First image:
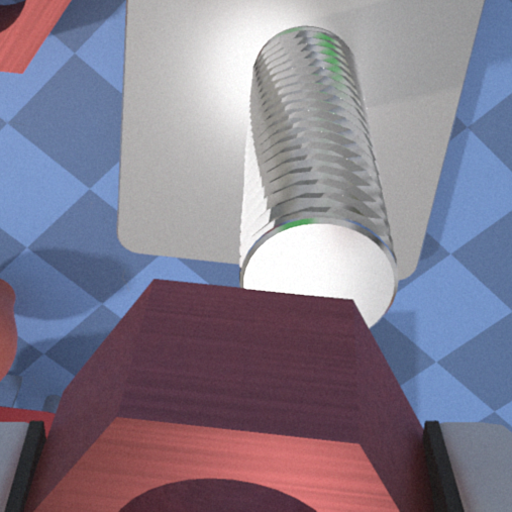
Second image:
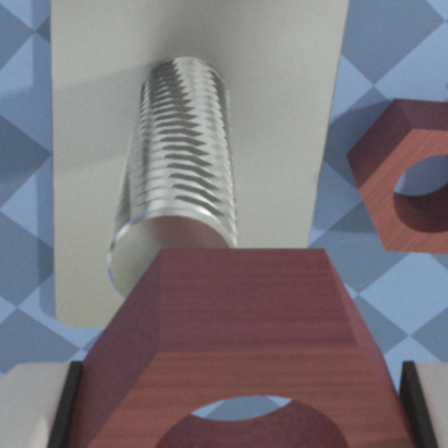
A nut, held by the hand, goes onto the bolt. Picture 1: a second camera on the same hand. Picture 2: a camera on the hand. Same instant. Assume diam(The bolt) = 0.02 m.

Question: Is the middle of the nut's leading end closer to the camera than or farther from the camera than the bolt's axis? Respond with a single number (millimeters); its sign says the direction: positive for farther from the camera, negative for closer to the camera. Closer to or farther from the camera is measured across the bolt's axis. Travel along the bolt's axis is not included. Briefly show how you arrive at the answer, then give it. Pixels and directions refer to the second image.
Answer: The second image: leading end at (235, 357), bolt at (172, 267)
The first image: leading end at (242, 408), bolt at (318, 286)
Let g be the gap along the axis, d the offset away from the second image's camera, and s the offset to the right in the second image
s ≈ 8.5 mm
In the second image it looks 10.4 mm out along the axis: 0.6 g + 0.8 d - 0.05 s = 10.4
In the first image it looks 11.9 mm out along the axis: 0.62 g - 0.78 d - 0.11 s = 11.9
Solving: g = 19.4 mm, d = -1.0 mm
=> -1.0

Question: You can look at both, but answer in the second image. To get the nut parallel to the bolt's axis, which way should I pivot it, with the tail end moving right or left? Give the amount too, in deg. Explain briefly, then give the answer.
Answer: Leading end at (235, 357)
10 mm back along its center line: (243, 420)
If it were straight, that would be at (239, 422)
The difference has a component of 4.1 px right
At about 9.09 px/mm, that's 4.1 / 9.09 = 0.5 mm
Its tail end leans asin(0.5 / 10) = 3° that way, so its leading end points left
=> left, 3 deg

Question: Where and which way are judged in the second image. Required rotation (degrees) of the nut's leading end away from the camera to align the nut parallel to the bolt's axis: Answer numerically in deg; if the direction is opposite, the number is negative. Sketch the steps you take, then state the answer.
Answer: If it were straight, the nut would be seen about 43° from end-on
It's seen about 42° from end-on
Its tail end leans 43 - 42 = 1° closer to the camera, so its leading end points farther from the camera
=> -1

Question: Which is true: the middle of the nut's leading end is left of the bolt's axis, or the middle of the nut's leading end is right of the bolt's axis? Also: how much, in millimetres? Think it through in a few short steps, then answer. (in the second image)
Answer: Leading end at (235, 357), bolt at (172, 267)
Gap along the axis ≈ 19.5 mm
Pushed straight on, it lands at (231, 261)
Its miss has a component of 58.4 px right
Scale that way ≈ 6.84 px/mm
Offset = 58.4 / 6.84 = 8.5 mm
=> right, 8.5 mm
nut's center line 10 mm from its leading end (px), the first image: (233, 490)
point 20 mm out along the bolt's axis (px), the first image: (327, 409)
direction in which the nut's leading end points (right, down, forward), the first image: [0.09, -0.51, 0.86]
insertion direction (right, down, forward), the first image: [0.04, -0.49, 0.87]
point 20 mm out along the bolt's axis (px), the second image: (165, 367)
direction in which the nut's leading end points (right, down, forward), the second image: [-0.09, -0.42, 0.90]
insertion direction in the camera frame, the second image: [-0.04, -0.44, 0.90]
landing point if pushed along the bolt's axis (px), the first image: (248, 289)

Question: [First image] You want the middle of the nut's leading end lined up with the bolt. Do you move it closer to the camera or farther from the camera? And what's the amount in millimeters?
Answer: closer, 0.4 mm

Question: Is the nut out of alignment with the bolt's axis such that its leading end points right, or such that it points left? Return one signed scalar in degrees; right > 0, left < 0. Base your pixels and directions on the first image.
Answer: 3

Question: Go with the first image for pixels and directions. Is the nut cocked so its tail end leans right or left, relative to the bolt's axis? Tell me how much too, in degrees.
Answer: left, 3 deg

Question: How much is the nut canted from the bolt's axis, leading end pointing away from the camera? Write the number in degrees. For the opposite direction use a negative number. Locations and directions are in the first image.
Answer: -1

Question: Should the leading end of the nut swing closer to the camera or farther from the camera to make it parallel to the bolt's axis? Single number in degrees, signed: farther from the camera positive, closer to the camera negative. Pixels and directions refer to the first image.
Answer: 1
